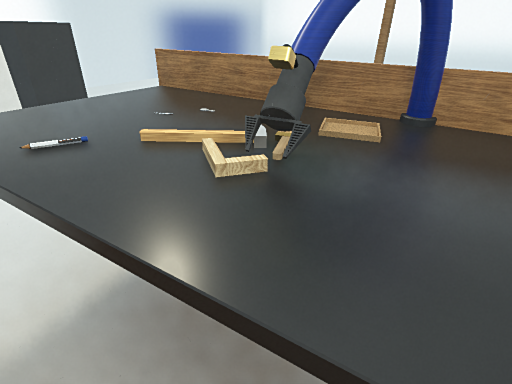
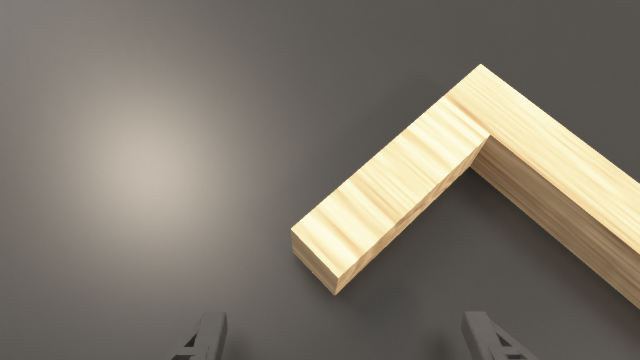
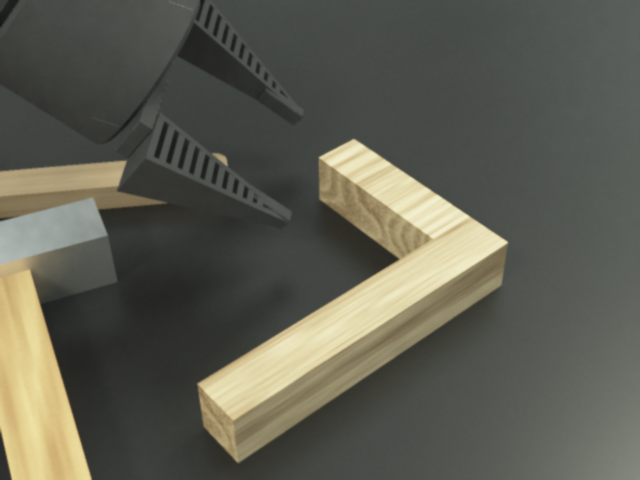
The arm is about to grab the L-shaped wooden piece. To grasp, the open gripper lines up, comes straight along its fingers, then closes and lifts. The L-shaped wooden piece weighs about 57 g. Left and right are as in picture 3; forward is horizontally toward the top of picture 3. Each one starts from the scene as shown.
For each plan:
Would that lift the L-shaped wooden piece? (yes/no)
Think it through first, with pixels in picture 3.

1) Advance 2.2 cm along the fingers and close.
Open fingertips: [328, 242] and [335, 147]
Their height above the table: 0.6 cm
Way in: clear.
The fingers overlap it by 0.9 cm from their tips.
They meet a corner or a slope.
That's too steep for friction to hold.
Answer: no

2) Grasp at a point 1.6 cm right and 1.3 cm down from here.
Open fingertips: [326, 238] and [333, 144]
Their height above the table: 0.7 cm
Way in: clear.
The fingers overlap it by 0.7 cm from their tips.
They meet a corner or a slope.
That's too steep for friction to hold.
Answer: no

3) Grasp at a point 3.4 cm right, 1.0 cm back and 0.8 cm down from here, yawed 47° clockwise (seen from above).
Open fingertips: [312, 226] and [426, 163]
Their height above the table: 1.2 cm
Way in: clear.
The fingers overlap it by 2.1 cm from their tips.
Width at the pads: 1.9 cm
Once gripped, the pads press on it head-on.
Weight: about 57 g
Center of mass: [373, 284]
The pads can hold that.
Answer: yes

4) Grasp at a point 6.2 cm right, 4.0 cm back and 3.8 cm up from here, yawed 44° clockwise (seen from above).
Open fingertips: [390, 187] and [508, 114]
Their height above the table: 5.7 cm
Way in: clear.
Between the pads: nothing. They close 4.2 cm to the side of it.
Answer: no

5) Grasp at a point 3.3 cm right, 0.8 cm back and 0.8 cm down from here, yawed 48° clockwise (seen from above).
Open fingertips: [308, 223] and [424, 161]
Their height above the table: 1.2 cm
Way in: clear.
The fingers overlap it by 2.0 cm from their tips.
Width at the pads: 2.0 cm
Once gripped, the pads press on it head-on.
Weight: about 57 g
Center of mass: [373, 284]
The pads can hold that.
Answer: yes

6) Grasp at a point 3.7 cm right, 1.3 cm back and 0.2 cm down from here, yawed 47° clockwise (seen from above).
Open fingertips: [320, 220] and [436, 156]
Their height above the table: 1.8 cm
Way in: clear.
The fingers overlap it by 1.0 cm from their tips.
Width at the pads: 1.9 cm
Once gripped, the pads press on it head-on.
Weight: about 57 g
Center of mass: [373, 284]
The pads can hold that.
Answer: yes

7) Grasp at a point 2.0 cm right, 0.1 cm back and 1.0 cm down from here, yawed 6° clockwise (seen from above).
Open fingertips: [327, 234] and [349, 140]
Their height above the table: 1.0 cm
Way in: clear.
The fingers overlap it by 1.3 cm from their tips.
They only catch its edge, so the first finger pushes it aside.
Answer: no

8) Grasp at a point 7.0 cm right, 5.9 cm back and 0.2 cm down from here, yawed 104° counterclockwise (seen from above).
Open fingertips: [388, 274] and [551, 250]
Their height above the table: 1.7 cm
Way in: a finger hits the L-shaped wooden piece at [381, 286].
Answer: no
